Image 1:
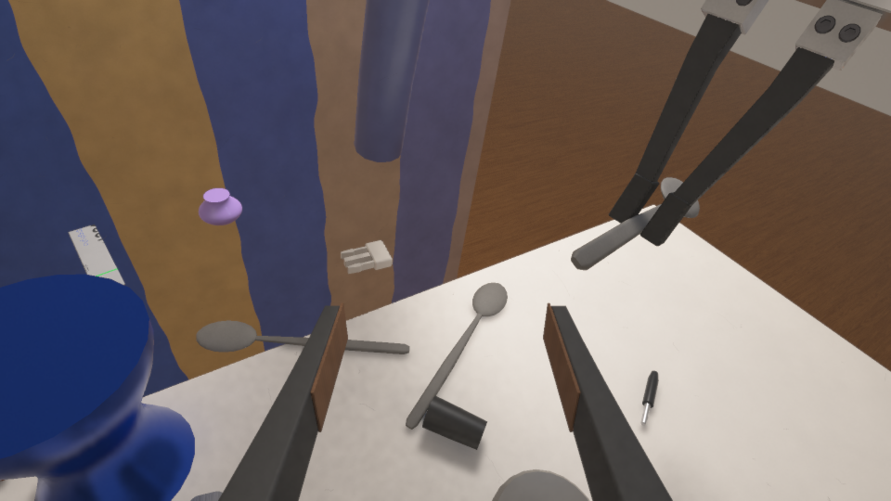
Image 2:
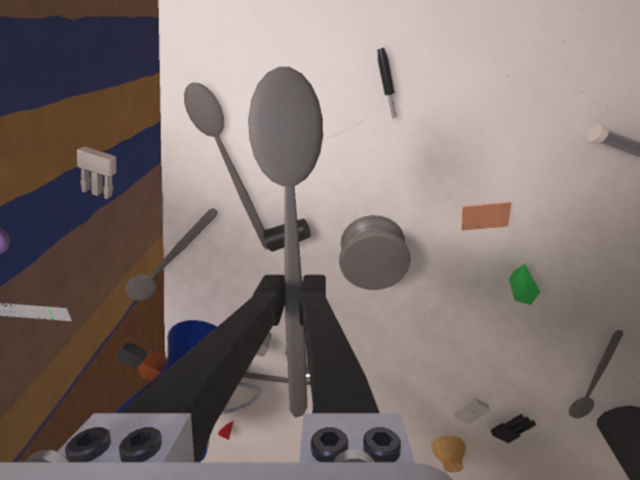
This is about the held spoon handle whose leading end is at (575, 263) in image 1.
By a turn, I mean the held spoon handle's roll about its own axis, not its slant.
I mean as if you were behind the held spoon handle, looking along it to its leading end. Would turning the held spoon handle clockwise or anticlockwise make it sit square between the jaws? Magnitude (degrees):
21 degrees clockwise
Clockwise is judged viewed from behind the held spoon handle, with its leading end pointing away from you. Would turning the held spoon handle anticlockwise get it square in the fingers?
no
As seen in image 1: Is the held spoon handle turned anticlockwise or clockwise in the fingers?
clockwise
